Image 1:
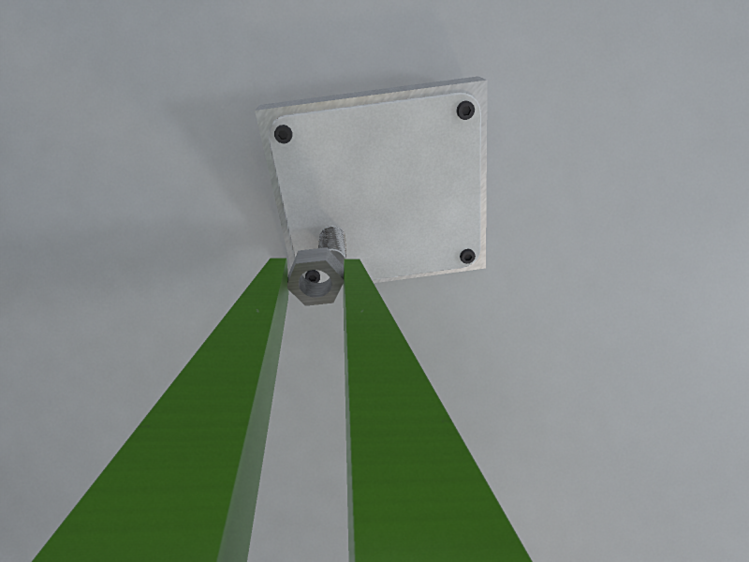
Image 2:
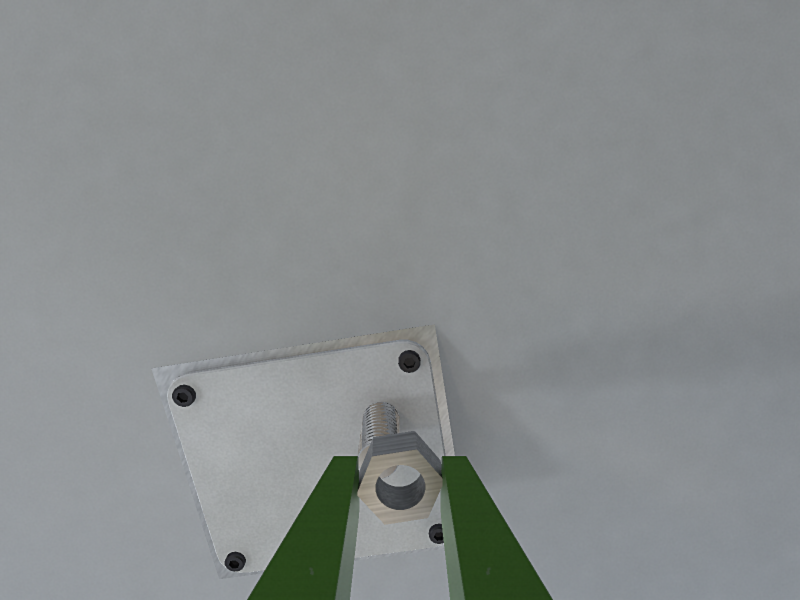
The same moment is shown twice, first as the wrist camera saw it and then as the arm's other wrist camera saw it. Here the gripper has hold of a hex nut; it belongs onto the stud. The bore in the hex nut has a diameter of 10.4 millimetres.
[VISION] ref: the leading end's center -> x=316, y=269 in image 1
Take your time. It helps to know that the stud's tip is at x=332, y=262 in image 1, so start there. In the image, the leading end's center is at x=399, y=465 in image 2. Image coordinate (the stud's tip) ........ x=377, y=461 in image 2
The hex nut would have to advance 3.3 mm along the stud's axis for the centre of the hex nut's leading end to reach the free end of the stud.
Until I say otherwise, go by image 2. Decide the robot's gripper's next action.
Tilt the hex nut's back end 4 deg away from the camera, pivoting on its leading end. Shift the hex nut 0.49 cm left and 0.13 cm away from the camera. Then push it straight on.
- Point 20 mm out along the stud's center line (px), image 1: x=331, y=293
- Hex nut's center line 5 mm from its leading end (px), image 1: x=315, y=277
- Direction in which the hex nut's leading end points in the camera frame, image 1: [-0.04, -0.54, 0.84]
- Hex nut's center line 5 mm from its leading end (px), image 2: x=400, y=478
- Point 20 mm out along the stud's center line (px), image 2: x=373, y=522
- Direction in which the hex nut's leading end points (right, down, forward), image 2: [-0.03, -0.21, 0.98]
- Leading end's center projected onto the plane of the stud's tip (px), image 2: x=399, y=457
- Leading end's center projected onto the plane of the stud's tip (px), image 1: x=317, y=265
